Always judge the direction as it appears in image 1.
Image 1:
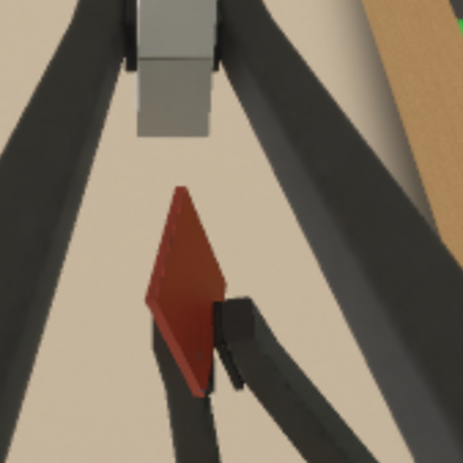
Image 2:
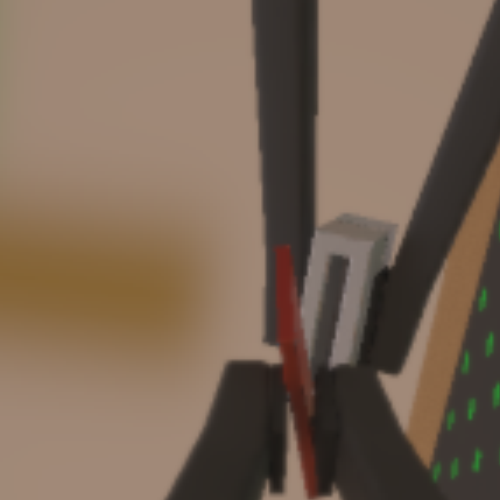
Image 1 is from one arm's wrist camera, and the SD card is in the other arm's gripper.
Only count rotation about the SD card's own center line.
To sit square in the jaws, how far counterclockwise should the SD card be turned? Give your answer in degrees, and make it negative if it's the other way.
12.5
